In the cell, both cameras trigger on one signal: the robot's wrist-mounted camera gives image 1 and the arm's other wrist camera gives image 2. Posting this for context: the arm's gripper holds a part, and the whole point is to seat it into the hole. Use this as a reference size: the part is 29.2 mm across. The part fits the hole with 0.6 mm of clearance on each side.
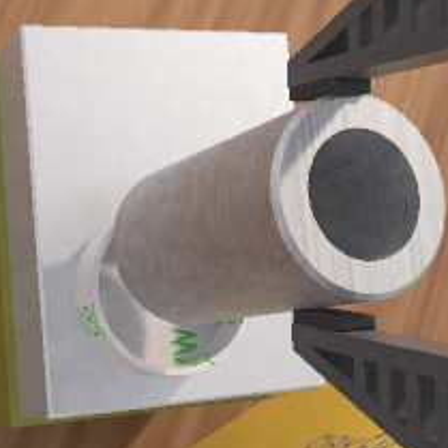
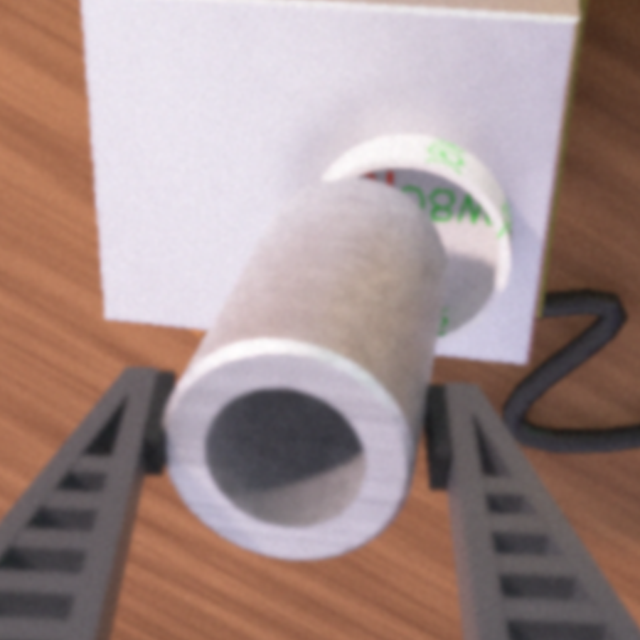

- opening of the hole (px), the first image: (175, 286)
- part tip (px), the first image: (185, 244)
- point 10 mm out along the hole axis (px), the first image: (196, 281)
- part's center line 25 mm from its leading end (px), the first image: (254, 225)
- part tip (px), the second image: (352, 268)
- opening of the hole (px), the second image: (402, 258)
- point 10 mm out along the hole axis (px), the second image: (395, 287)
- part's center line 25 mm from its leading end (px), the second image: (326, 341)
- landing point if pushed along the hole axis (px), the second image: (357, 252)
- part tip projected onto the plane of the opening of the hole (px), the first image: (173, 248)
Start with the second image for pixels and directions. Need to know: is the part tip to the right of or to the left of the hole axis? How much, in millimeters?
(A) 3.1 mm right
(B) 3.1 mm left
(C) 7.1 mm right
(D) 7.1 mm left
D
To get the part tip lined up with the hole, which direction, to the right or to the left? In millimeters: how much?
right, 7.1 mm
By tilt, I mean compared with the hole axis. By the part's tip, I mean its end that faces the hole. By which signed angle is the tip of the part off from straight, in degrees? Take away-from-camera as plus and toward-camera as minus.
+4°
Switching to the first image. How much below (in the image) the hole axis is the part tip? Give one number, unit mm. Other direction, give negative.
-6.9
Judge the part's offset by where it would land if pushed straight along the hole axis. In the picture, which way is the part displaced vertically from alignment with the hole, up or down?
Up
